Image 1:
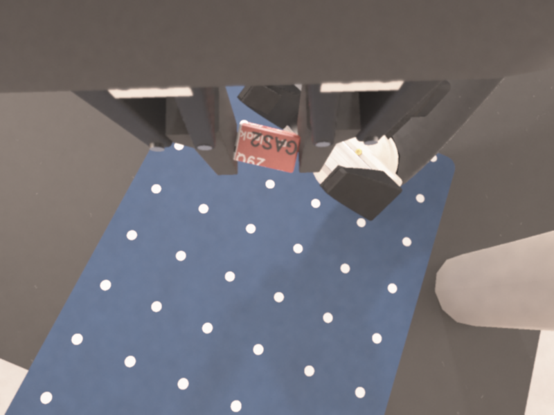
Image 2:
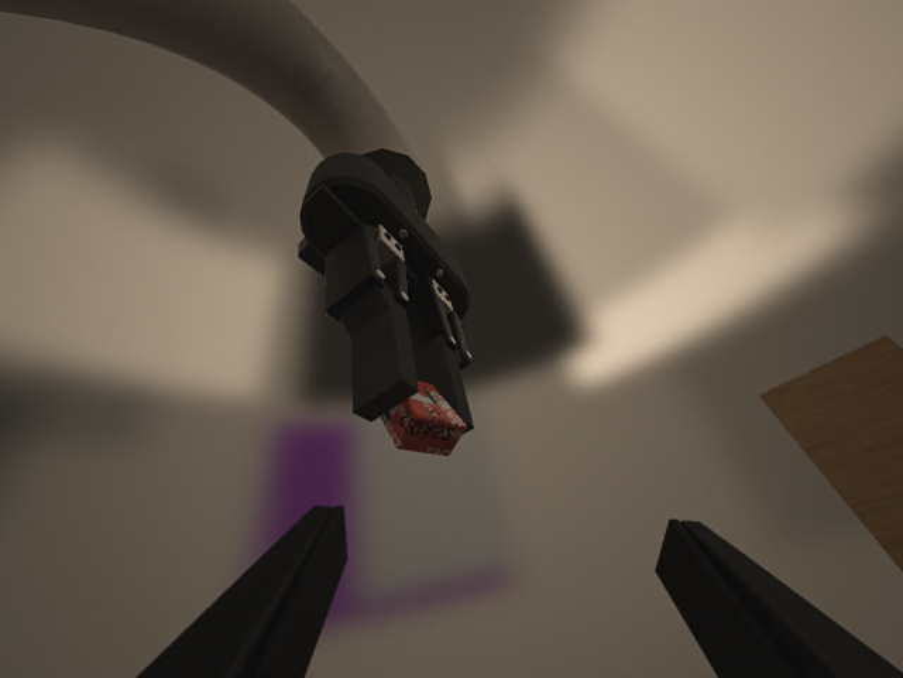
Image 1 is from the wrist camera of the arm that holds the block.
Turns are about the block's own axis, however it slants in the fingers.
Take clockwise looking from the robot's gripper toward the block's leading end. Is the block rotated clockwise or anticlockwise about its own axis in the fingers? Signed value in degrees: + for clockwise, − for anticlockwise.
14.5
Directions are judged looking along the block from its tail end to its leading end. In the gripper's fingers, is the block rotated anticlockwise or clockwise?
Clockwise
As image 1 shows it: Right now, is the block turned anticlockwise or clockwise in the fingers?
Clockwise
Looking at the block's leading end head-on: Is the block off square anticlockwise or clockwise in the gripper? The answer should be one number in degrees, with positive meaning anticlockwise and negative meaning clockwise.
14.5
